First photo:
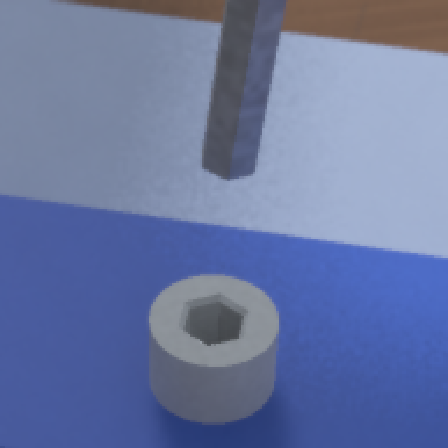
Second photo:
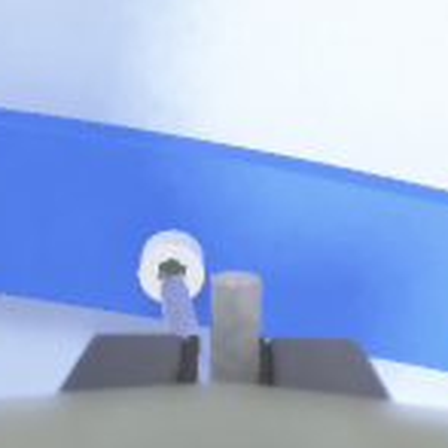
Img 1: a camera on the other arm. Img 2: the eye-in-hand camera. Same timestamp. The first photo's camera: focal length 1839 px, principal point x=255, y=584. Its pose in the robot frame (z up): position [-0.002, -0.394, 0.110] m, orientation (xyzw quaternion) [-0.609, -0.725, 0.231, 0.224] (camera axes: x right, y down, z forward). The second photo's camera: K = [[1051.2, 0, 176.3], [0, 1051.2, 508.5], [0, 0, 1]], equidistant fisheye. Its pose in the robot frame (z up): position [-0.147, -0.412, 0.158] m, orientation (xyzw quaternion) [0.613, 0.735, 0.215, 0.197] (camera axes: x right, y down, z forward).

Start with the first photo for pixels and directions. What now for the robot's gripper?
Tilt the grasped hex key's tail end 6° to the left and 4° nearer to the camera, pivoting on its tip. Twist it 10° clockwise, as seen from its tail end. Move the grasped hex key 0.5 mm to the left and 2.2 mm nearer to the camera. Then slide it straight in.
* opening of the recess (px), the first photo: x=213, y=319
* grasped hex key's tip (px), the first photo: x=227, y=165
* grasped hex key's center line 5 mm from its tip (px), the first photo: x=238, y=100
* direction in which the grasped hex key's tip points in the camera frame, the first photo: [-0.15, 0.65, 0.74]
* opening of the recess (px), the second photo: x=171, y=274
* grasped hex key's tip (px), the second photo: x=173, y=291
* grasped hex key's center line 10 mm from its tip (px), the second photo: x=179, y=317
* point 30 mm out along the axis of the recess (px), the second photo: x=163, y=368
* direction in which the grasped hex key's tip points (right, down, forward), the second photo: [-0.08, -0.50, 0.86]
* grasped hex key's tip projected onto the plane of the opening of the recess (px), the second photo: x=175, y=259
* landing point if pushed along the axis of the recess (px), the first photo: x=222, y=298
